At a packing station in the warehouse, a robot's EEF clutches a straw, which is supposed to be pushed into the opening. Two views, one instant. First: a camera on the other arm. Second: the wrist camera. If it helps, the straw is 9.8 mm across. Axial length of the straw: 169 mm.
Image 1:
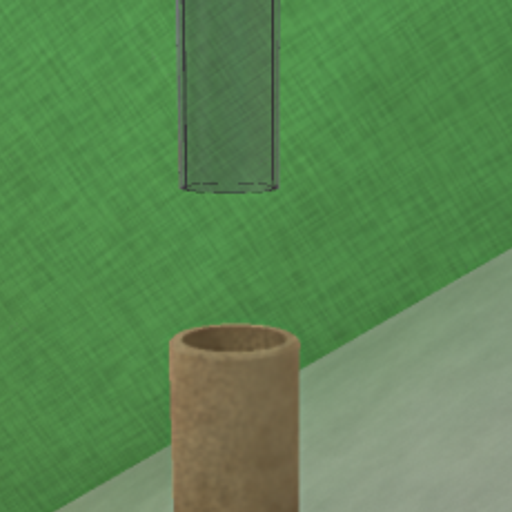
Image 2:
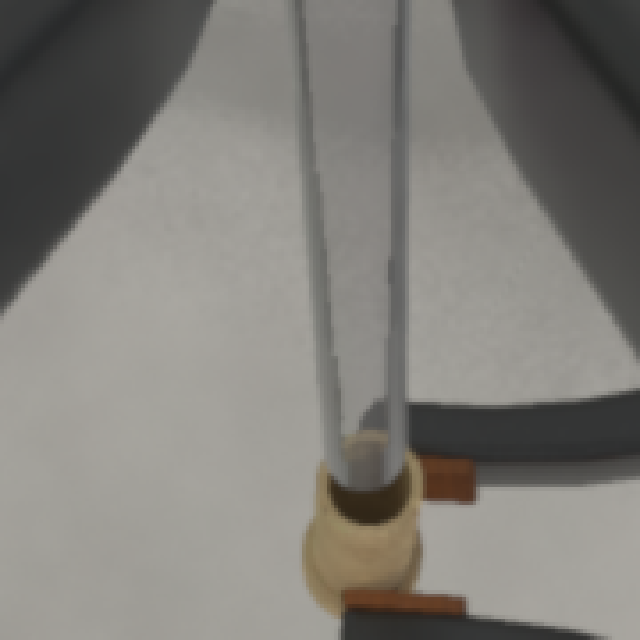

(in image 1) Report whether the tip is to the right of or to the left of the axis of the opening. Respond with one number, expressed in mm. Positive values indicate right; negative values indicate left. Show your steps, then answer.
Tip at (229, 187), opening at (234, 338)
Gap along the axis ≈ 14.8 mm
Pushed straight in, it lands at (230, 336)
Its miss has a component of 3.4 px left
Scale that way ≈ 9.91 px/mm
Offset = 3.4 / 9.91 = 0.3 mm
Answer: -0.3

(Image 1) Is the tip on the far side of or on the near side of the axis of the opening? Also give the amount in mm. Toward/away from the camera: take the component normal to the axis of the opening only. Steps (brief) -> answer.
Image 1: tip at (229, 187), opening at (234, 338)
Image 2: tip at (364, 449), opening at (369, 482)
Let g be the gap along the axis, d the offset away from image 1's camera, and s the offset to the right in image 1
s ≈ -0.3 mm
In image 1 it looks 14.6 mm out along the axis: 0.97 g + 0.25 d = 14.6
In image 2 it looks -1.0 mm across the axis (right is positive): -1.0 d - 0.05 s = -1.0
Solving: g = 14.8 mm, d = 1.0 mm
Answer: Far side, 1.0 mm
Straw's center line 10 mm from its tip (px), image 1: (228, 80)
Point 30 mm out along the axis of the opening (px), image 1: (230, 23)
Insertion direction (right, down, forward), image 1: [0.00, 0.93, 0.37]
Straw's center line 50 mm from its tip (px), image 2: (359, 294)
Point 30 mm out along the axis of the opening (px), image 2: (378, 405)
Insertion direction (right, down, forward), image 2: [-0.05, 0.54, 0.84]
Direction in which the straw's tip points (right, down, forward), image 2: [-0.01, 0.55, 0.84]
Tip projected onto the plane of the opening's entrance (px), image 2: (361, 485)

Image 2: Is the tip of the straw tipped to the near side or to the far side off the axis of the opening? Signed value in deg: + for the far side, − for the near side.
0
